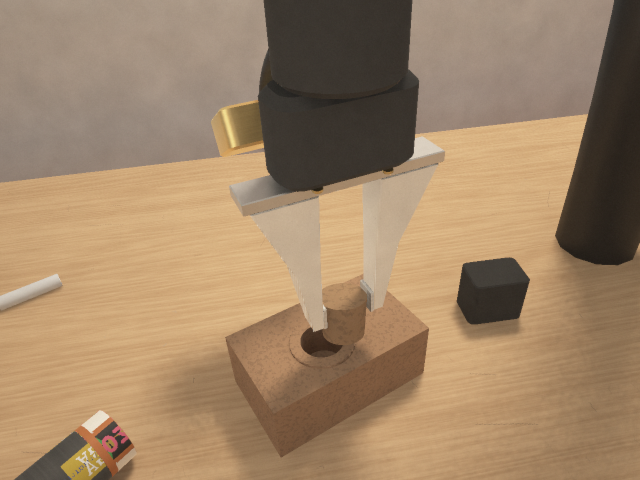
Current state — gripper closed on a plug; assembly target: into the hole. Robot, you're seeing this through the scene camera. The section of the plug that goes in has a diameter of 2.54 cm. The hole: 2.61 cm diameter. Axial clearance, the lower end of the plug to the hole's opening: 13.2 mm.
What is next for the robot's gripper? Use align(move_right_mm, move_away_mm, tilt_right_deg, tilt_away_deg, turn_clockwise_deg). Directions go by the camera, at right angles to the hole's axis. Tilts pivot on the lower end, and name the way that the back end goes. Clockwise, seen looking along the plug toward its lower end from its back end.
align(-12.7, 6.0, 0, -10, 0)

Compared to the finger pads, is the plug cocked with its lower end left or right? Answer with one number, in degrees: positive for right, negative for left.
-4
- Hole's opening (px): [322, 340]
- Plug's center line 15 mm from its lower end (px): [342, 309]
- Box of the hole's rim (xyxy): [300, 324, 343, 357]
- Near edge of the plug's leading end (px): [344, 345]
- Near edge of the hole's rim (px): [322, 357]
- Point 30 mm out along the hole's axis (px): [319, 303]
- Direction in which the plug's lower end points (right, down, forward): [0.05, 0.89, 0.45]
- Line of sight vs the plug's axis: 53°
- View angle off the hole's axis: 42°
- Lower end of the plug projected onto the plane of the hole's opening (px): [343, 347]
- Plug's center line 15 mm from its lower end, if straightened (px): [343, 313]
